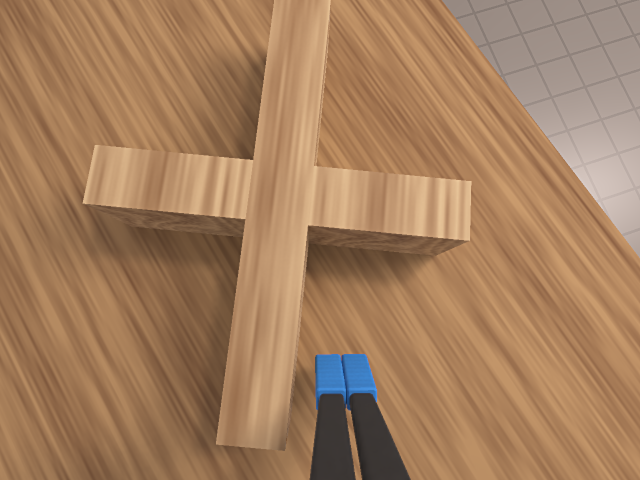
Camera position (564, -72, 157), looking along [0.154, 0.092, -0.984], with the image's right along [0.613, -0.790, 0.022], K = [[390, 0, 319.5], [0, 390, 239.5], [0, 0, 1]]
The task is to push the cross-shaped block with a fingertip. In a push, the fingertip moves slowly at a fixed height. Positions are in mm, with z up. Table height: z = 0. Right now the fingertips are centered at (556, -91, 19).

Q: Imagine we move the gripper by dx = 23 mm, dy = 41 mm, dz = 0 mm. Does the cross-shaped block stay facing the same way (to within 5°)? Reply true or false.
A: false

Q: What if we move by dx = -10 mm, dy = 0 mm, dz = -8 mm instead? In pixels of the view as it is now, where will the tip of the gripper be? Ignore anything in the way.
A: (322, 383)

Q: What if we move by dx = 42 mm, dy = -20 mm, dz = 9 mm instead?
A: (466, 301)
